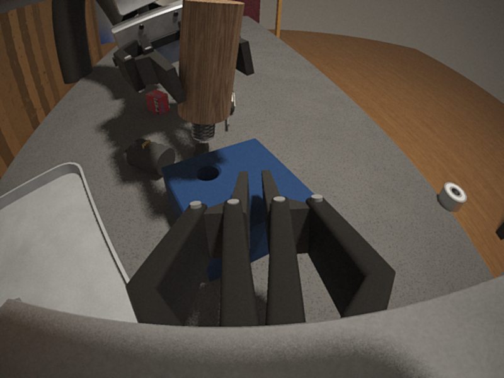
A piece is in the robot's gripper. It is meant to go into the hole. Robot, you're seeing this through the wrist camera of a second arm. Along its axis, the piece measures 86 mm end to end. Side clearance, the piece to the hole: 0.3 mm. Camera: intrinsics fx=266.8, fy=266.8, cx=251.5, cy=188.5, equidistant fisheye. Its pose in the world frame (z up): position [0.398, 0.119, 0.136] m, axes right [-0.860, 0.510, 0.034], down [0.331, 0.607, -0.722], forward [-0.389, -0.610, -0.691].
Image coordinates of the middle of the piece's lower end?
(202, 135)
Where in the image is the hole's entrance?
(207, 171)
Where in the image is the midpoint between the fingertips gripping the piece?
(213, 71)
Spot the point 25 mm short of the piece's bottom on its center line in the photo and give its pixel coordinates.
(204, 100)
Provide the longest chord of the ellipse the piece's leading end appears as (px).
22
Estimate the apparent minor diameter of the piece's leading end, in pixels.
12
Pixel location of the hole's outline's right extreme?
(218, 170)
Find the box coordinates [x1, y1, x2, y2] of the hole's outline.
[195, 164, 219, 179]
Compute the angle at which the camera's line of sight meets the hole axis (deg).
50
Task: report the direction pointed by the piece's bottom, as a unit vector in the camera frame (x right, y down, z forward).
[-0.15, 0.72, 0.68]
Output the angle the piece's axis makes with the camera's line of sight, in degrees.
58
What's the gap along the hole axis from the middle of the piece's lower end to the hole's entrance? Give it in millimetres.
26.5 mm
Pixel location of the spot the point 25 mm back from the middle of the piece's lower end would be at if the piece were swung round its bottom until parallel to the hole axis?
(200, 100)
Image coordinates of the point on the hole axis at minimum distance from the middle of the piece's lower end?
(204, 139)
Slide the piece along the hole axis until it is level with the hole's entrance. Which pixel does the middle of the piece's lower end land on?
(205, 166)
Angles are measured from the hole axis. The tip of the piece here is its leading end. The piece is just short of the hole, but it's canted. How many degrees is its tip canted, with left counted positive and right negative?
+6°
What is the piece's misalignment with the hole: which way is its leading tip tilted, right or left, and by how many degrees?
Left, 6 degrees
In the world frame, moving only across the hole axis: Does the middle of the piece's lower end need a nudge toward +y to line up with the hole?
yes
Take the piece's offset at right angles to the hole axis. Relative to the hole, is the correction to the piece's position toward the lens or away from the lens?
Toward the lens
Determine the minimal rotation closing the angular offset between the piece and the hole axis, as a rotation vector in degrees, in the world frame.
[3, 6, 0]
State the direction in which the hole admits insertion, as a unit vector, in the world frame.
[0.00, 0.00, -1.00]
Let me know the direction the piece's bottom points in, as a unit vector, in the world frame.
[0.10, -0.05, -0.99]
